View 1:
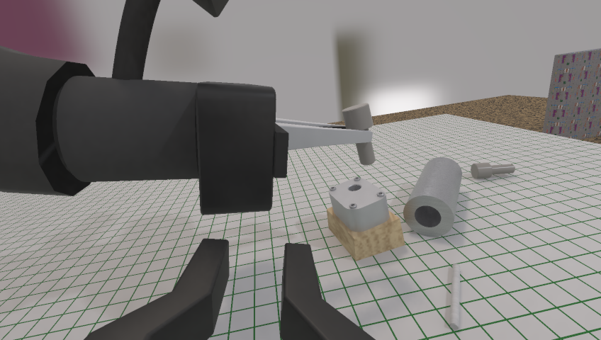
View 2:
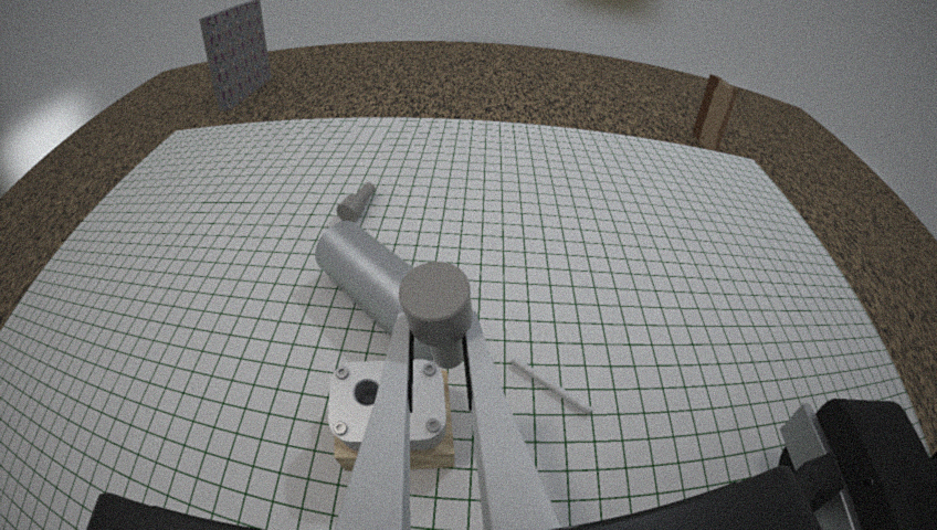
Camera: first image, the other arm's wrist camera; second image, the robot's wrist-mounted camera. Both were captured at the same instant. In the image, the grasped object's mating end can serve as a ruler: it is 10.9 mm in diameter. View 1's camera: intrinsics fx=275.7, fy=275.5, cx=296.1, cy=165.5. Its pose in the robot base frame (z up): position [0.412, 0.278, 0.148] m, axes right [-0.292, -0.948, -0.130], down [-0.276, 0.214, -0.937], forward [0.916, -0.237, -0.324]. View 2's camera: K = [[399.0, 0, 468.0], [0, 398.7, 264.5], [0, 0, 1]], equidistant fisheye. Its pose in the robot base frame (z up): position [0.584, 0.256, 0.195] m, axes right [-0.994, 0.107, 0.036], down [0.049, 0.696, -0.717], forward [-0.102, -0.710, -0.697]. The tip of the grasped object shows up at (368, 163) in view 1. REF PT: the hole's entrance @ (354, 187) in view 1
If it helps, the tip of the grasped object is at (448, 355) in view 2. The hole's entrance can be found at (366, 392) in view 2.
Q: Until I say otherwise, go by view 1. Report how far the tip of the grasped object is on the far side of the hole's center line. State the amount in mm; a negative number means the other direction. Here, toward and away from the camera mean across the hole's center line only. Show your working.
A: View 1: tip at (368, 163), hole at (354, 187)
View 2: tip at (448, 355), hole at (366, 392)
Let g be the gap along the axis, d the offset away from view 1's camera, and s the offset to the right in view 1
s ≈ 14.2 mm
In view 1 it looks 15.1 mm out along the axis: 0.88 g + 0.47 d - 0.02 s = 15.1
In view 2 it looks 30.5 mm across the axis (right is positive): -0.62 d + 0.78 s = 30.5
Solving: g = 34.2 mm, d = -31.3 mm
Final answer: -31.3

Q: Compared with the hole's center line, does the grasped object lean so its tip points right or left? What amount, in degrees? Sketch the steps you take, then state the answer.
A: Tip at (368, 163)
30 mm back along its center line: (358, 123)
If it were straight, that would be at (360, 123)
The difference has a component of 1.9 px left
At about 1.51 px/mm, that's 1.9 / 1.51 = 1.3 mm
Its back end leans asin(1.3 / 30) = 2° that way, so its tip points right
Final answer: 2° right

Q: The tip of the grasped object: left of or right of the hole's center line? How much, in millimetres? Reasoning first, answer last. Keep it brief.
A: Tip at (368, 163), hole at (354, 187)
Gap along the axis ≈ 33.8 mm
Pushed straight in, it lands at (375, 203)
Its miss has a component of 17.8 px right
Scale that way ≈ 1.25 px/mm
Offset = 17.8 / 1.25 = 14.2 mm
Final answer: 14.2 mm right

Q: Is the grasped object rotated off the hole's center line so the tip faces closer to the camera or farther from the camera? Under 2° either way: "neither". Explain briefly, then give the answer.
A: If it were straight, the grasped object would be seen about 66° from end-on
It's seen about 72° from end-on
Its back end leans 72 - 66 = 6° farther from the camera, so its tip points closer to the camera
Final answer: closer
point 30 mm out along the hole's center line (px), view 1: (347, 156)
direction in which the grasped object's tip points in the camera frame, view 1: [0.29, 0.92, 0.26]
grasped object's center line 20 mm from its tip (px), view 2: (442, 328)
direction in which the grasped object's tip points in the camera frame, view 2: [0.05, 0.60, 0.79]
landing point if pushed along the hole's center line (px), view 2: (448, 389)
